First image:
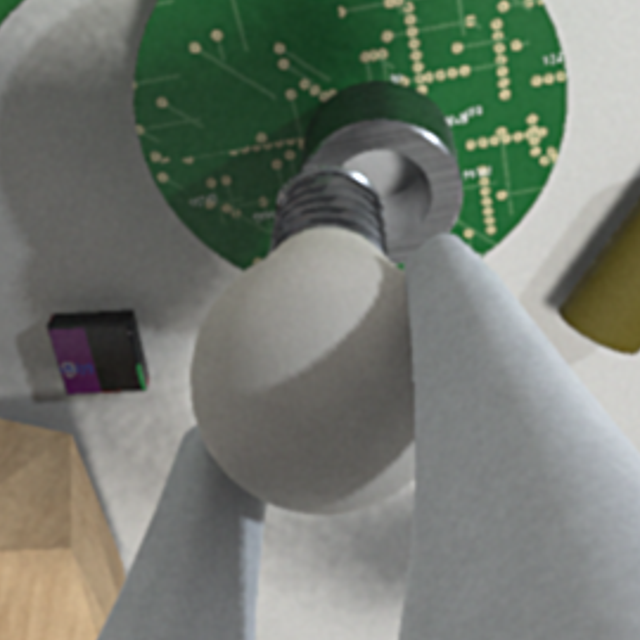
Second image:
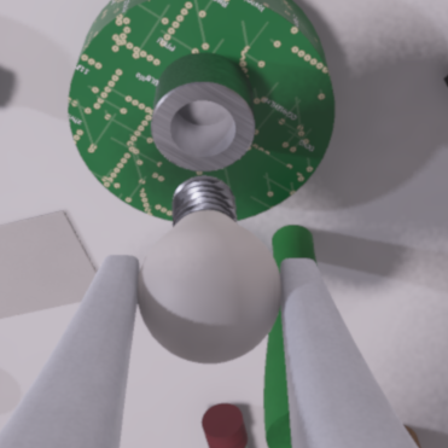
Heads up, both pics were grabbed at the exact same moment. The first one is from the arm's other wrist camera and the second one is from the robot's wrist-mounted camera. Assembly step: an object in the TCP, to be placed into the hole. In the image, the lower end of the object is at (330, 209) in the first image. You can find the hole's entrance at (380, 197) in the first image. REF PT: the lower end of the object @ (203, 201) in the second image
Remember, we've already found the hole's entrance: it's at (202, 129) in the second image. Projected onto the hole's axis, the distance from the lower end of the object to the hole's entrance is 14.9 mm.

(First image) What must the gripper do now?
Tilt the object's rear end 5° to the near side, pivoting on its leading end. Shift the object 7 mm right and 6 mm to the far side. Then push it straight in.
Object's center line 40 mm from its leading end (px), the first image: (321, 451)
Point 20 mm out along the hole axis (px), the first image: (383, 273)
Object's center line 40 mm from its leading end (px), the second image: (211, 326)
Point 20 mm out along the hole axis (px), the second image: (200, 180)
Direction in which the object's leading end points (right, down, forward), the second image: [-0.04, -0.58, 0.82]
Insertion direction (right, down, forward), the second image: [0.02, -0.63, 0.78]
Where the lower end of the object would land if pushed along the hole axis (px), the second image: (204, 163)
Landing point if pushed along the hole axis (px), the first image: (332, 158)
